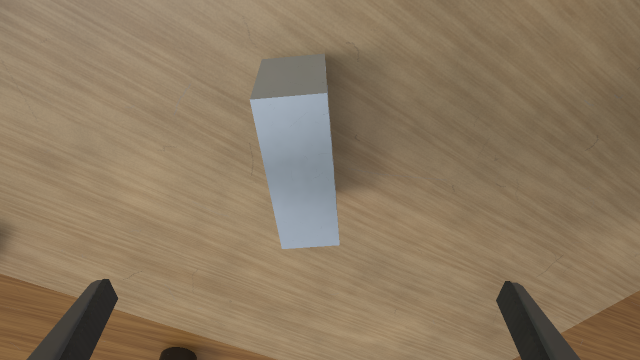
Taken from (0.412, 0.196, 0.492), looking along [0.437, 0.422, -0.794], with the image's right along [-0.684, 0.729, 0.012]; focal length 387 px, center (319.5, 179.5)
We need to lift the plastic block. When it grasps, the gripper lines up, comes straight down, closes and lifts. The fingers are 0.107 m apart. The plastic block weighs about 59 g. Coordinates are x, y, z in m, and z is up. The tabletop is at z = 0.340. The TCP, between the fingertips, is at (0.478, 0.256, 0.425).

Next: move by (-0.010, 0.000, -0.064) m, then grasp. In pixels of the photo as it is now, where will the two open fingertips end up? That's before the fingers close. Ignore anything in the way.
(192, 142) and (460, 146)

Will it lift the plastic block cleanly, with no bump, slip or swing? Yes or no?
Yes
